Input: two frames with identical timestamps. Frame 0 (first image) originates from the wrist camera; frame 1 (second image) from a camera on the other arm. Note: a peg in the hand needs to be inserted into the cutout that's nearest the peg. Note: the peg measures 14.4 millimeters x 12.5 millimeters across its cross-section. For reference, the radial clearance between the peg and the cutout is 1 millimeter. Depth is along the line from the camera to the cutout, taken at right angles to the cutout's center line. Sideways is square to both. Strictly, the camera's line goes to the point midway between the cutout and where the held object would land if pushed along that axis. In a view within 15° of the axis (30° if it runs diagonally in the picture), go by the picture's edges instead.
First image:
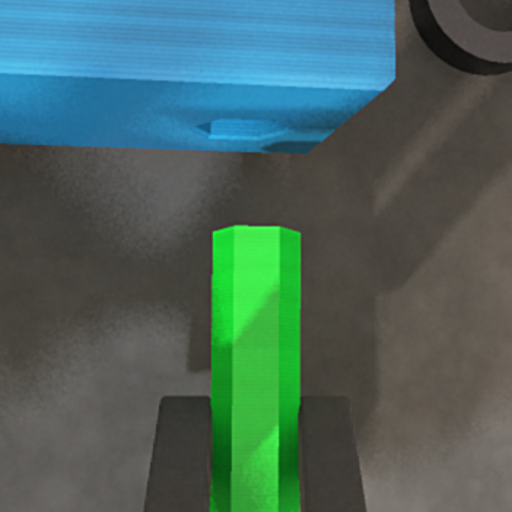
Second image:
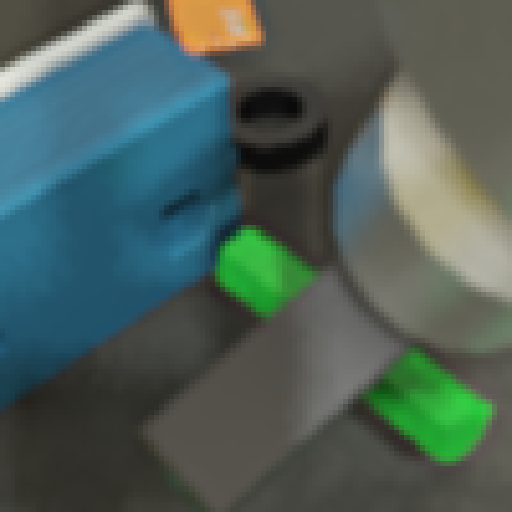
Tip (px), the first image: x=256, y=232
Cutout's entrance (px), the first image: x=241, y=130
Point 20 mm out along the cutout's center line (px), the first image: x=241, y=249
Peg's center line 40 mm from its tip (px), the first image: x=254, y=480
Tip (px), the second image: x=241, y=257
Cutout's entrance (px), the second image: x=183, y=224
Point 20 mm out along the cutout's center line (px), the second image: x=241, y=271
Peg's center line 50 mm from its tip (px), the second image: x=407, y=387
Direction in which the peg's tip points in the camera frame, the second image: [-0.68, -0.54, 0.49]
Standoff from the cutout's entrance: 17.1 mm
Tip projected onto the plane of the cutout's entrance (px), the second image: x=192, y=217
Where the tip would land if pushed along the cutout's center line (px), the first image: x=256, y=130

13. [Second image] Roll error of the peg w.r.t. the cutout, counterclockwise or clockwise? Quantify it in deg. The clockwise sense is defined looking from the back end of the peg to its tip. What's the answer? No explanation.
Counterclockwise, 10°

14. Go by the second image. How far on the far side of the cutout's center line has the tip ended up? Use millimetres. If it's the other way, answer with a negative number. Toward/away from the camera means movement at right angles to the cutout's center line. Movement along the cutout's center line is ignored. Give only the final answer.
0.9

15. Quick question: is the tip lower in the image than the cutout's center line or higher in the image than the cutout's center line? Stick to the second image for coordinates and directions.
Higher

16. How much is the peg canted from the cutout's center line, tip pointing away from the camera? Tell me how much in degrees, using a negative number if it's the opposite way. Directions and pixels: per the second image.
2

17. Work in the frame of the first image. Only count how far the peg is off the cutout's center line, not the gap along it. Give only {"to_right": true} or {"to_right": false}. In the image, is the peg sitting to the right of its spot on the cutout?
{"to_right": true}

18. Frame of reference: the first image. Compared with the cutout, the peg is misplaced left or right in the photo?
Right
